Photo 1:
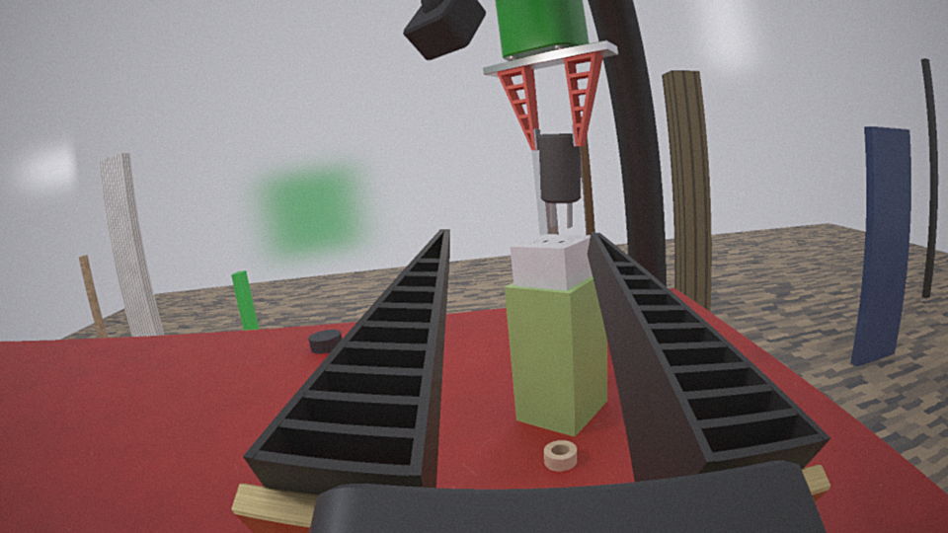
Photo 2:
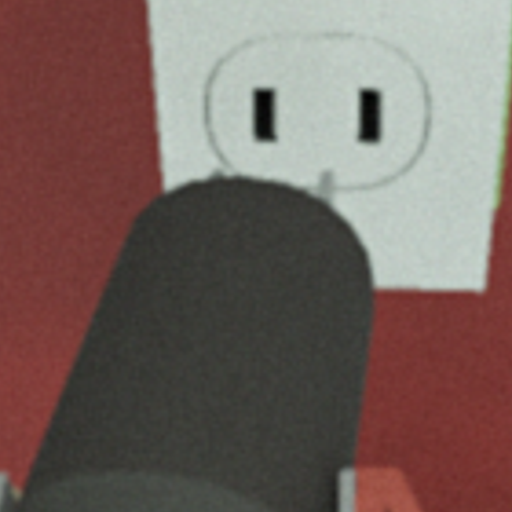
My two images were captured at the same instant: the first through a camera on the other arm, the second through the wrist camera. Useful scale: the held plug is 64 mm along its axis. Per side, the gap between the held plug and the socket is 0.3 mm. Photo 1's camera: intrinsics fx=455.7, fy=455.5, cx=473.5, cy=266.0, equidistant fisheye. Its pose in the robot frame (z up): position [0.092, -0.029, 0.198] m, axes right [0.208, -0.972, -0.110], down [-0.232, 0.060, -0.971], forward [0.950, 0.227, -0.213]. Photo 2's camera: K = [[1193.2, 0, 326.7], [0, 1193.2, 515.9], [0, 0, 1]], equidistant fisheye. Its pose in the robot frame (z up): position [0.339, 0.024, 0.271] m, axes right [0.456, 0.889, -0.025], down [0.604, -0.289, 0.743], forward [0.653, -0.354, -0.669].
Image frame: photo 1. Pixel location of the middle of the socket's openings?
(553,241)
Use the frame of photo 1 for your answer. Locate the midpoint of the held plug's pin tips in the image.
(561,227)
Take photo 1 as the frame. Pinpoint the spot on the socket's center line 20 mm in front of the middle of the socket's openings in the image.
(550,212)
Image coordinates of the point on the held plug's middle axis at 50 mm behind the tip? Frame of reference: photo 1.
(559,153)
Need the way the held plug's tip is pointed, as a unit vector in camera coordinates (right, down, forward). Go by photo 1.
[0.06, 0.96, 0.28]
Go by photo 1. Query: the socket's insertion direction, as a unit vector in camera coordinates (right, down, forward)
[0.11, 0.97, 0.21]
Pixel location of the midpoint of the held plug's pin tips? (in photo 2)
(274,190)
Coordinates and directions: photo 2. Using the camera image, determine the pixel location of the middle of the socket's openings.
(317,115)
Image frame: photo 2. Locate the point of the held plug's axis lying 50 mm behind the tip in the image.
(192,495)
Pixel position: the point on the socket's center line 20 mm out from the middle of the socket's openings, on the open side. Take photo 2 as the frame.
(311,204)
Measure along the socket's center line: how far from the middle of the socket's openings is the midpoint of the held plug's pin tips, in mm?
9 mm
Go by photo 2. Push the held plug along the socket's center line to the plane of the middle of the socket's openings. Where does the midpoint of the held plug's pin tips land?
(279,150)
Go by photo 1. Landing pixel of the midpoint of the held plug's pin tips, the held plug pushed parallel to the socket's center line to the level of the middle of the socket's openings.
(562,240)
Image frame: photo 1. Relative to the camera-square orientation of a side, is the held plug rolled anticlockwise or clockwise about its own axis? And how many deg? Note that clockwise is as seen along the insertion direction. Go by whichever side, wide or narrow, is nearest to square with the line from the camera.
clockwise, 26 degrees
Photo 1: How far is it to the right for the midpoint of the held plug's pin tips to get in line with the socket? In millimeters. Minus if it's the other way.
-7
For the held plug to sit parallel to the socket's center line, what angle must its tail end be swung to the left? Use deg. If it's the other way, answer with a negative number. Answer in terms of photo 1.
4
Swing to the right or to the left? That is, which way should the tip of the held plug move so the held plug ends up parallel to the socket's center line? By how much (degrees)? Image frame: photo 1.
right, 4 degrees
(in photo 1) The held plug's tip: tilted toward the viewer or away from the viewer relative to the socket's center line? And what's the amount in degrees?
away, 3 degrees
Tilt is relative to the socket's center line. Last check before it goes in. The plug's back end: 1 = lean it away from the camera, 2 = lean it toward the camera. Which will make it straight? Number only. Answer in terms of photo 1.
1
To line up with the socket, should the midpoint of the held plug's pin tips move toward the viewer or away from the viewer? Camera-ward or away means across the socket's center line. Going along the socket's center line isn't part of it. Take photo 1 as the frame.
toward
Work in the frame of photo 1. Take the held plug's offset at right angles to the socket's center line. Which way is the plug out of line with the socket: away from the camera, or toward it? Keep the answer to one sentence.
It is out of line away from the camera.
